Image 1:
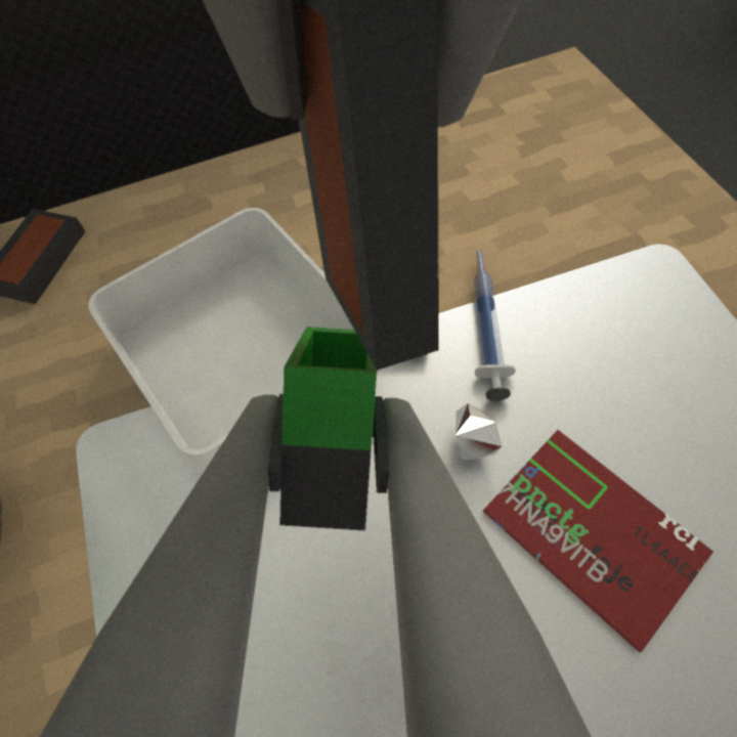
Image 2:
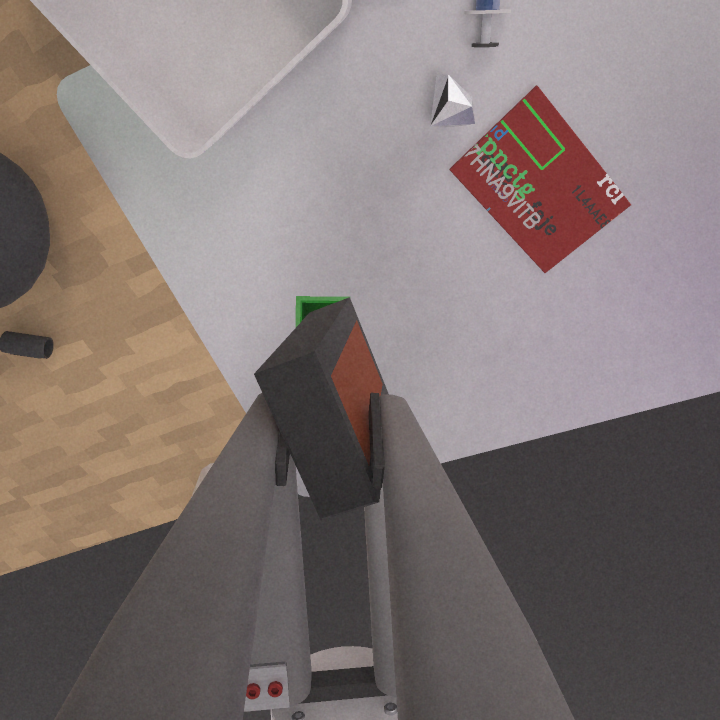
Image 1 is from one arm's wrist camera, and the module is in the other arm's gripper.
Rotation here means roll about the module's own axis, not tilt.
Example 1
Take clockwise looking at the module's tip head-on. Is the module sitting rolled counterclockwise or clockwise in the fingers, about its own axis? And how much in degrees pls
24 degrees clockwise

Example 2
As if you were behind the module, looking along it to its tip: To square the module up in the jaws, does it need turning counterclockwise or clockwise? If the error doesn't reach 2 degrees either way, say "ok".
clockwise

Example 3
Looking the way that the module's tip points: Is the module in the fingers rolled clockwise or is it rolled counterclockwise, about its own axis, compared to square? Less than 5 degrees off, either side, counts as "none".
counterclockwise

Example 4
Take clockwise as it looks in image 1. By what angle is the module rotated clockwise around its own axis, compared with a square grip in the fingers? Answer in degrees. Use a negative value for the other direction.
-24

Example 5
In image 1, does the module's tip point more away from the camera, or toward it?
away
